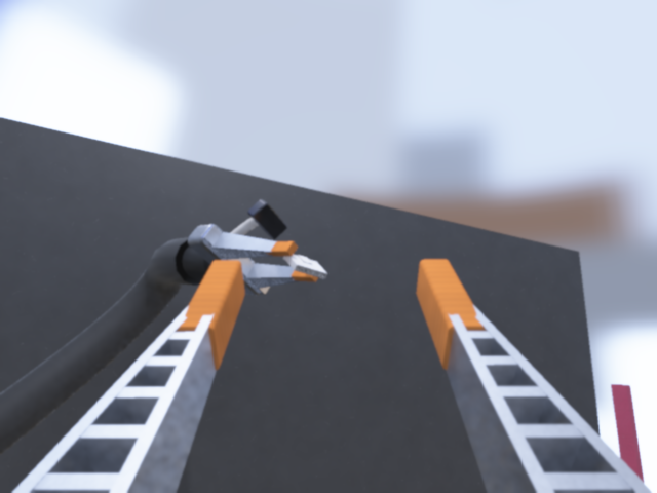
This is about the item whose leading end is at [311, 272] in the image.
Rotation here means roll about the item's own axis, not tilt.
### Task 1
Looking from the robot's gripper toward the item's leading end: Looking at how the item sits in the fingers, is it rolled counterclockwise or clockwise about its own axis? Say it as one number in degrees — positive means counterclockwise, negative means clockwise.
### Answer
-26
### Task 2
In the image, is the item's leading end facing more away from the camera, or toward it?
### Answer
Toward
